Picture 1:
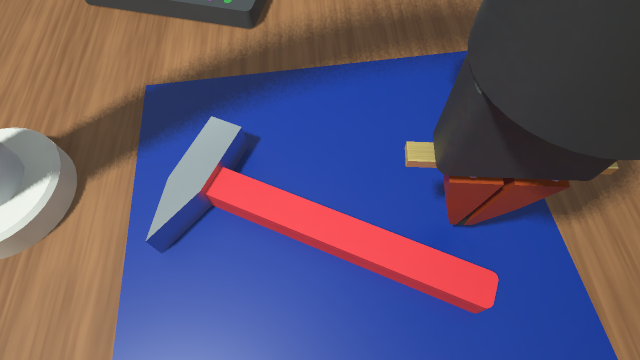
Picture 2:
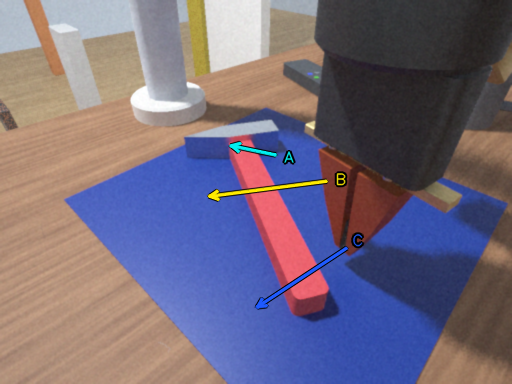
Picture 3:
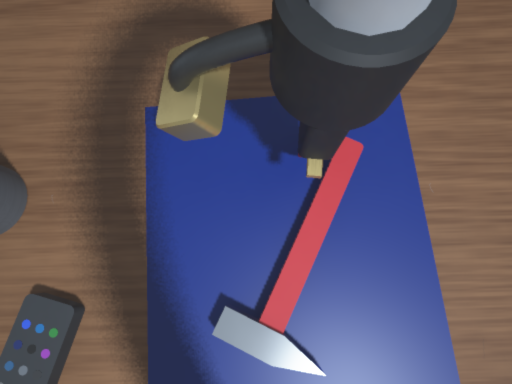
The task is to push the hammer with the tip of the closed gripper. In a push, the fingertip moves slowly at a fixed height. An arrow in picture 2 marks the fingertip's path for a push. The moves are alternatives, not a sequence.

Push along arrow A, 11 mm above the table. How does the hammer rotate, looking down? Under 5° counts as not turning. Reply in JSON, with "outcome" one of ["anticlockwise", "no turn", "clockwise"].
{"outcome": "clockwise"}

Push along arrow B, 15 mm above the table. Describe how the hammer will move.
It slides, and turns clockwise by about 35° (seen from above).
